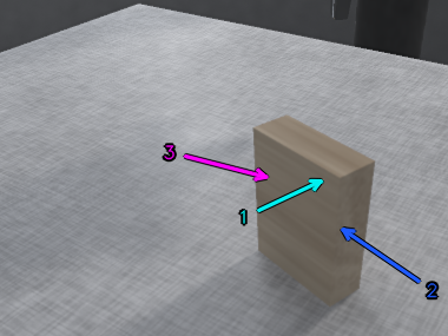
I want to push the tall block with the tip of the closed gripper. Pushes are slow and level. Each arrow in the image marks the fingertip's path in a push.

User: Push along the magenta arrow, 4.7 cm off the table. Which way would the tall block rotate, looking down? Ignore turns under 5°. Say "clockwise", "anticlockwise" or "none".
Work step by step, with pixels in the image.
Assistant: The push goes from (185, 156) to (265, 176).
In the image, it goes mostly right.
The center of mass is at (308, 211). Projected to the push's height, it's at (309, 188).
The push's line passes through the center of mass.
Pushing right, through the center of mass, slides it with almost no turn.
Answer: none
